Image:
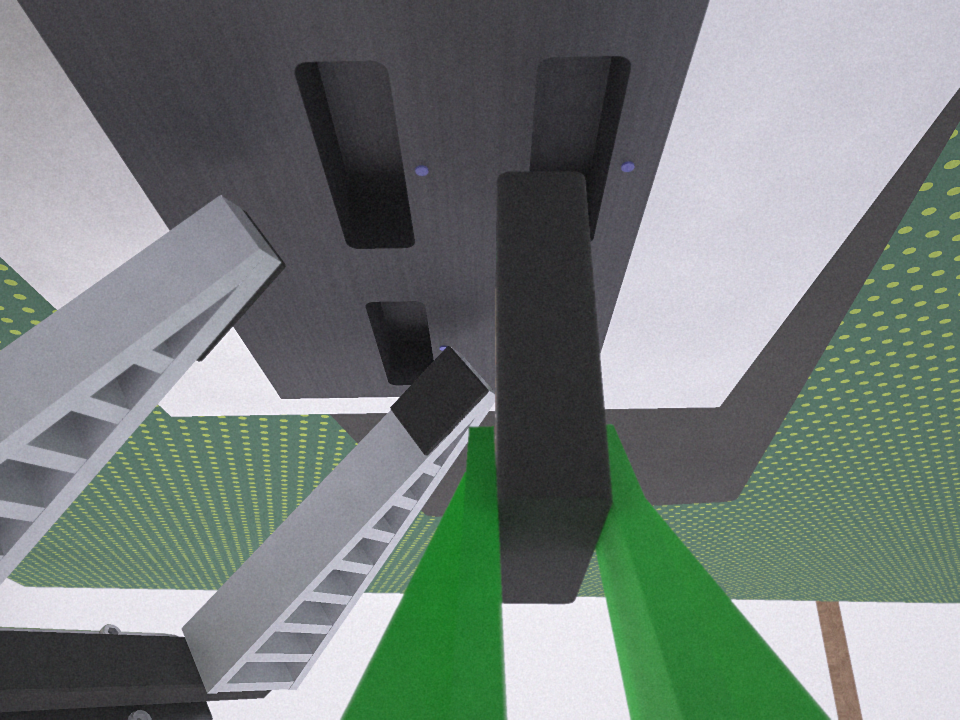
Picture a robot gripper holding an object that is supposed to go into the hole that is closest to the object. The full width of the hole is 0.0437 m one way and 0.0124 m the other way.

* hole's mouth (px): (569, 166)
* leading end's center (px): (533, 272)
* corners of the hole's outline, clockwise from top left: (537, 57), (633, 55), (592, 244), (523, 246)
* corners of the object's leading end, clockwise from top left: (496, 170), (586, 170), (560, 346), (494, 346)
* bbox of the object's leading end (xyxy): [494, 170, 586, 346]
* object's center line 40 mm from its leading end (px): (542, 522)
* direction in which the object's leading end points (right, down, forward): [0.01, -0.85, 0.52]
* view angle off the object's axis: 52 degrees
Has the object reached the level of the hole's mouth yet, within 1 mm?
no
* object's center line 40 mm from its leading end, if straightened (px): (546, 532)
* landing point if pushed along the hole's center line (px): (529, 192)
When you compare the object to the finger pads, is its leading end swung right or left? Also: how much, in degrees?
right, 1 degree
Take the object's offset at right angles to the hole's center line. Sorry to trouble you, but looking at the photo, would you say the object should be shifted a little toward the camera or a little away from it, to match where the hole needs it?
toward
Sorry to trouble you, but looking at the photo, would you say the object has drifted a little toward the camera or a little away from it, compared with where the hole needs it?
away
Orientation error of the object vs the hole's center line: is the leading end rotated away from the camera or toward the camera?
away
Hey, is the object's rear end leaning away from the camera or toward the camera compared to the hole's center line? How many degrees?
toward, 7 degrees
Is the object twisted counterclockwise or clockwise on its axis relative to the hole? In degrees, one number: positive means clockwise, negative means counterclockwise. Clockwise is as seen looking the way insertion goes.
0
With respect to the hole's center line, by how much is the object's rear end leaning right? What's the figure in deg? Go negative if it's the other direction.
-1
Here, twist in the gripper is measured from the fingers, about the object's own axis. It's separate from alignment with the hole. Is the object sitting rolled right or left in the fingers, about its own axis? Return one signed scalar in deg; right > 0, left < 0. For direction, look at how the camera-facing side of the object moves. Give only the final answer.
0
